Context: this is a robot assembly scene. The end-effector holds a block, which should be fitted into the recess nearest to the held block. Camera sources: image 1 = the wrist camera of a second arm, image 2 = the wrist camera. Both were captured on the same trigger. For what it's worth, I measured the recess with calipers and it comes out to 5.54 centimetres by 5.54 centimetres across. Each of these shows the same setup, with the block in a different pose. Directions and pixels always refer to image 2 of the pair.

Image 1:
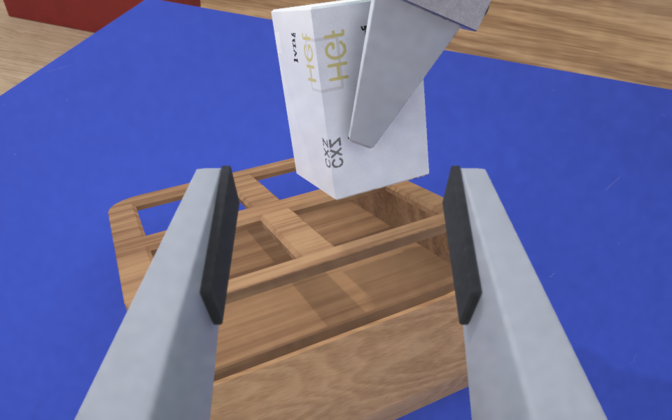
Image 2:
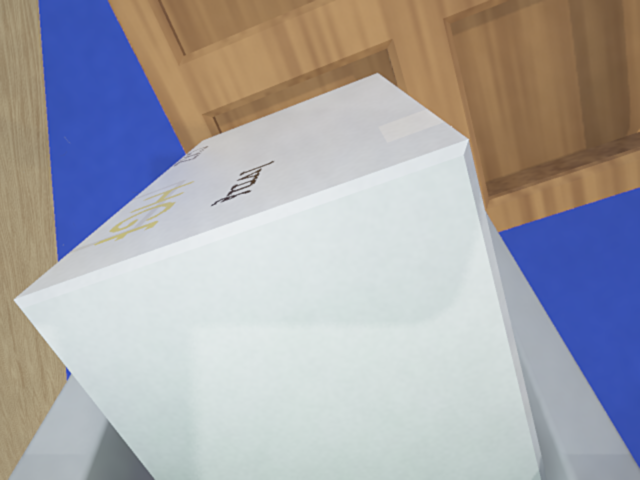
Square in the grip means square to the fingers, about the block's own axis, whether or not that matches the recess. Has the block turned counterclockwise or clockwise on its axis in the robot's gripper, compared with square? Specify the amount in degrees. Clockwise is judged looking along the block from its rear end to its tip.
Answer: counterclockwise, 20°
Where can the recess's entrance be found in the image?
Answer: [329, 171]

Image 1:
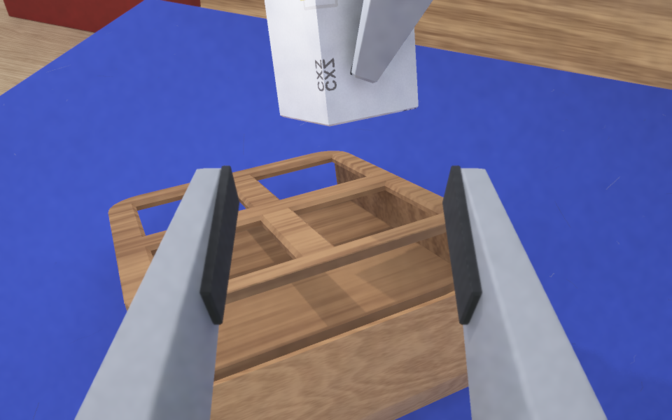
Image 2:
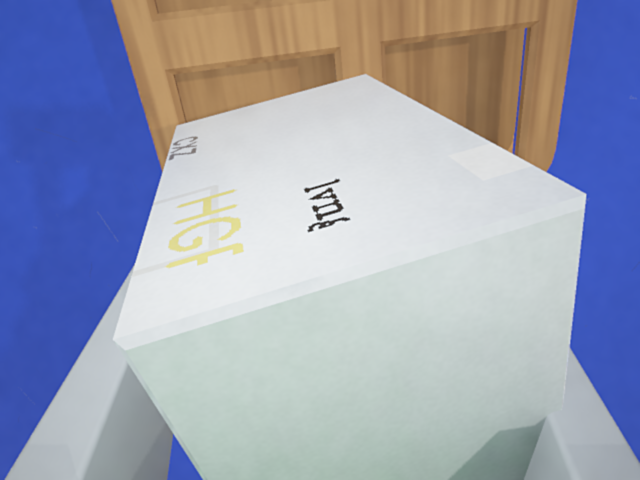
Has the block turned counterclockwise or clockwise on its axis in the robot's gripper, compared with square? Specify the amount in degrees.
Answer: counterclockwise, 12°
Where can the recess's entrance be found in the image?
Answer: [269, 144]

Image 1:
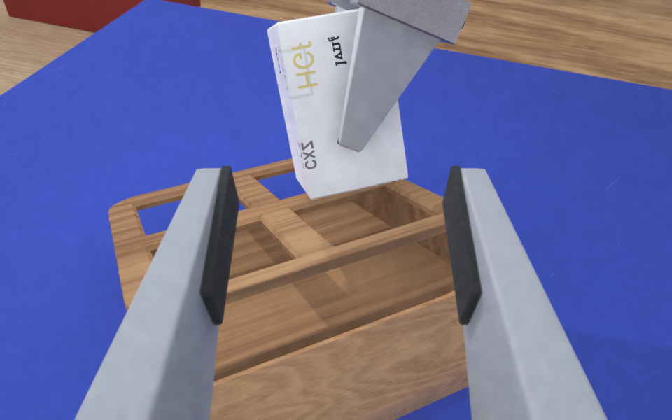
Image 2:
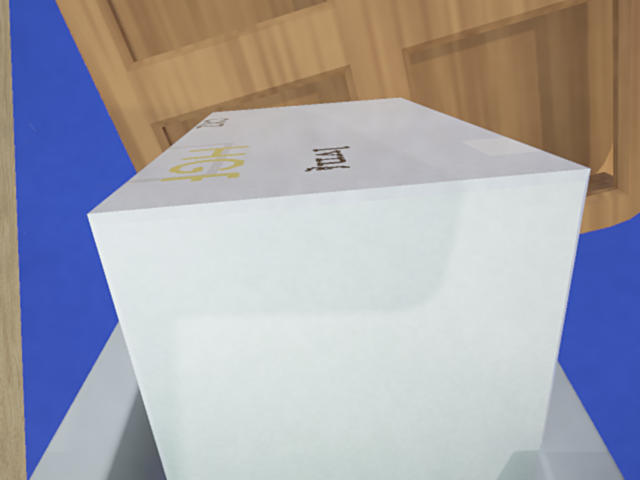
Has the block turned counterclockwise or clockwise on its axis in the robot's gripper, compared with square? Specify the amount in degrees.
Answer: counterclockwise, 4°
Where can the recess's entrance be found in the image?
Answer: [280, 192]

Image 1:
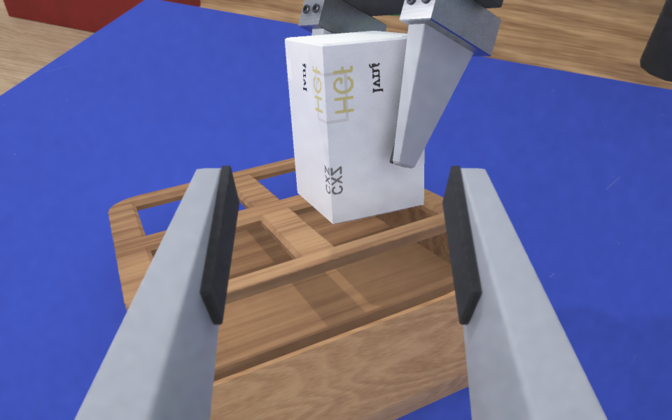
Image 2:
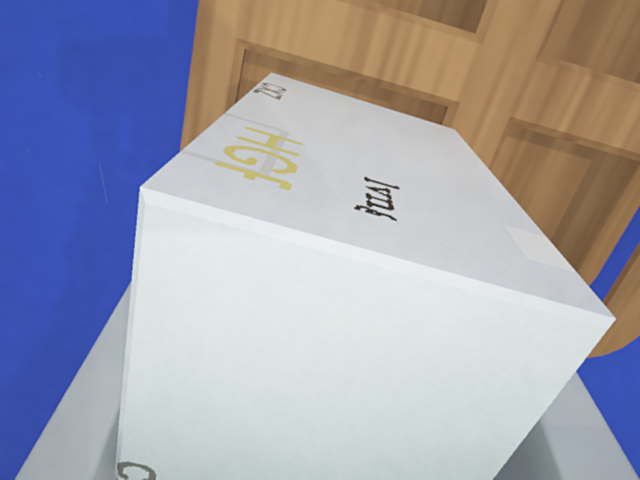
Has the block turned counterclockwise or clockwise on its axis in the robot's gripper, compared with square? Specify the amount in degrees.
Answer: clockwise, 16°
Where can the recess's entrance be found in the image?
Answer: [322, 179]

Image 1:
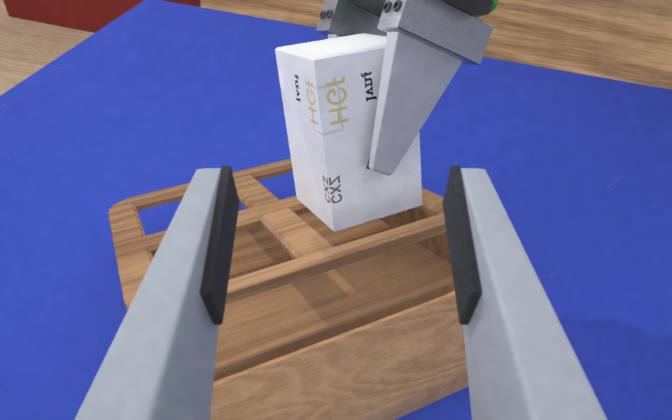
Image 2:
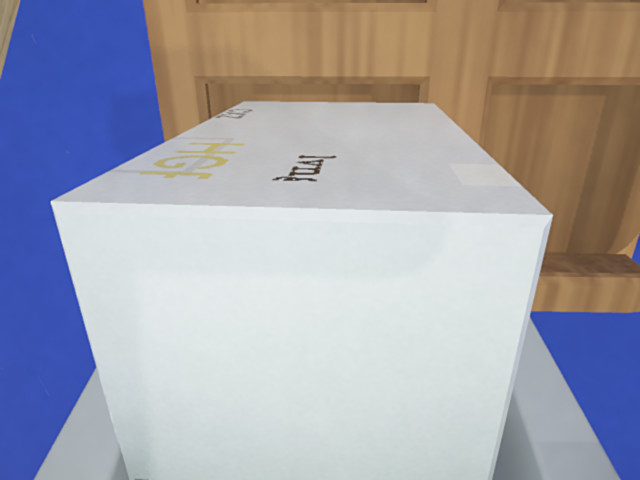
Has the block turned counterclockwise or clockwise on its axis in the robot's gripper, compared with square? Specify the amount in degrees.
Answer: 0°
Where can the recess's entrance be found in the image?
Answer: [312, 189]
